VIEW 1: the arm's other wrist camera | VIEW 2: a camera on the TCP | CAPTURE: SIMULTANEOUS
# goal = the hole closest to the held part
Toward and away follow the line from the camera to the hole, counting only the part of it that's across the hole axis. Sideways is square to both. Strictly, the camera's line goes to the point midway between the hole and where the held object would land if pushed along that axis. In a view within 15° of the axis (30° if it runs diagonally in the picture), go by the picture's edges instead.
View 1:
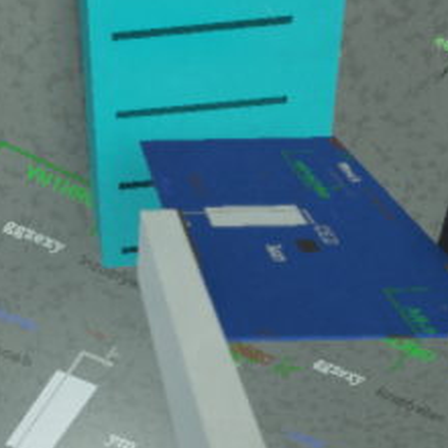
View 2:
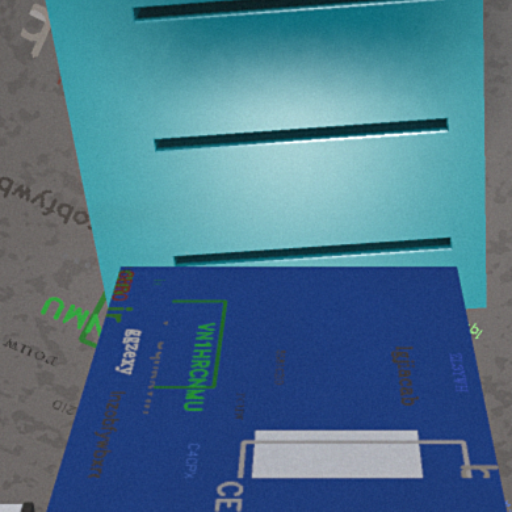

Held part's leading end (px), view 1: [236, 139]
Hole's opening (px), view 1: [201, 107]
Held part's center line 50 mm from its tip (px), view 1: [296, 232]
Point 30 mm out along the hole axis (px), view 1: [223, 145]
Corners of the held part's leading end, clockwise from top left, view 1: [144, 139], [329, 136], [329, 139], [144, 142]
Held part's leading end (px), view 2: [289, 268]
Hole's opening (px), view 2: [300, 135]
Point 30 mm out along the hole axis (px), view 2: [298, 214]
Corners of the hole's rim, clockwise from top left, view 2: [154, 139], [447, 118], [447, 130], [156, 151]
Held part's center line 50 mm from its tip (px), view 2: [277, 495]
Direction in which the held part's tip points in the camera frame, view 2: [0.00, -0.46, 0.89]
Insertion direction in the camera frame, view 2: [0.00, -0.46, 0.89]
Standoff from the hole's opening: 38 mm
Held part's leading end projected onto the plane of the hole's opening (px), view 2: [294, 160]
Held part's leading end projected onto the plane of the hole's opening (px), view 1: [206, 92]

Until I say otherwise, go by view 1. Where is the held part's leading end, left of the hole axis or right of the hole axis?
Right

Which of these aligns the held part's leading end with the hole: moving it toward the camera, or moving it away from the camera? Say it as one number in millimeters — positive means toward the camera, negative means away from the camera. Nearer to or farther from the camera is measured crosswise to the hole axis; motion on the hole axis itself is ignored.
-4

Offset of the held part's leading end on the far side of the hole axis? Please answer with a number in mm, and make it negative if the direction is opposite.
-4

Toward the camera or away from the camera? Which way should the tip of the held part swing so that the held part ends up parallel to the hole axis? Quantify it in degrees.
0 degrees

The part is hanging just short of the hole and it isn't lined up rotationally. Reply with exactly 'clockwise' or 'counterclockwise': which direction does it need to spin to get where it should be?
counterclockwise
